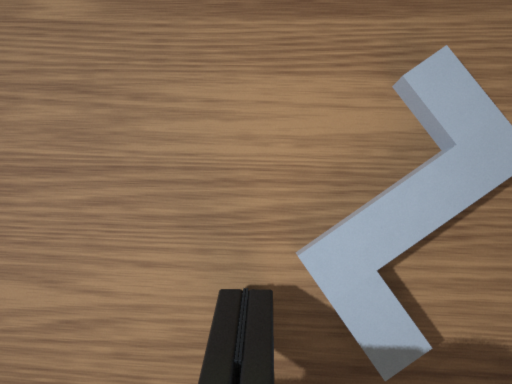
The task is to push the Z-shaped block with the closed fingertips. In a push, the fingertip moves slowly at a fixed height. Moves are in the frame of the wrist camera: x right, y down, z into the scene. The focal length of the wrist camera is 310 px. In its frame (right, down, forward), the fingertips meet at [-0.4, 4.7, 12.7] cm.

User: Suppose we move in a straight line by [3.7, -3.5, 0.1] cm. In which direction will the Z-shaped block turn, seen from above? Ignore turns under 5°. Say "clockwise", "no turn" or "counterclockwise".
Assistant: clockwise

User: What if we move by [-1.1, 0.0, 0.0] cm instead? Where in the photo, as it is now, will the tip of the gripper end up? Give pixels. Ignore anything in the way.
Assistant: [220, 305]

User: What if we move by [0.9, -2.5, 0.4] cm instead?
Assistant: [268, 242]
